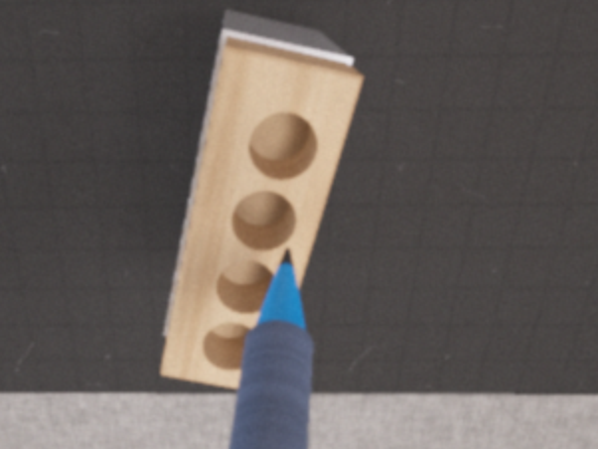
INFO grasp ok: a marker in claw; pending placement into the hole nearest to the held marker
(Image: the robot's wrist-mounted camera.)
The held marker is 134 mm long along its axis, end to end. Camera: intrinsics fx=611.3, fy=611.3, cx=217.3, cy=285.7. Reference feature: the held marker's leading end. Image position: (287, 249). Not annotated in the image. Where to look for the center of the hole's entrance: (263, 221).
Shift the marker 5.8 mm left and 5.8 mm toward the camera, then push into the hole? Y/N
No. Swing the marker's tail end 10° right and 13° toward the camera, pivoting on its leading end. Then make that move, and guide it straight in.
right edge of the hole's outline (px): (296, 216)
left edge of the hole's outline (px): (231, 226)
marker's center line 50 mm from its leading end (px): (274, 382)
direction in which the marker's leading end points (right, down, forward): [0.15, -0.67, 0.73]
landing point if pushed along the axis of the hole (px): (285, 235)
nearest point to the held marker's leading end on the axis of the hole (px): (265, 235)
